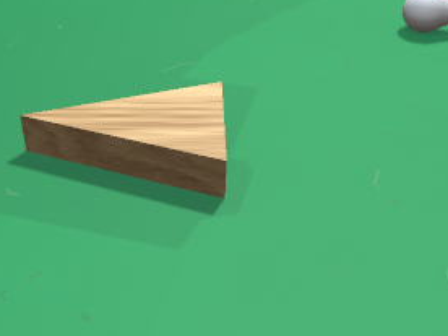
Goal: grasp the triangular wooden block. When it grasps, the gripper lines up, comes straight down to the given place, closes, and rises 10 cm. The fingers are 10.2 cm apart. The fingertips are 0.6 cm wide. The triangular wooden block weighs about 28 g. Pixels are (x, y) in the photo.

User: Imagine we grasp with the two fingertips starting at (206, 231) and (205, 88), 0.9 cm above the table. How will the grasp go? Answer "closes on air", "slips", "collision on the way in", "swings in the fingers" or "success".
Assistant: success
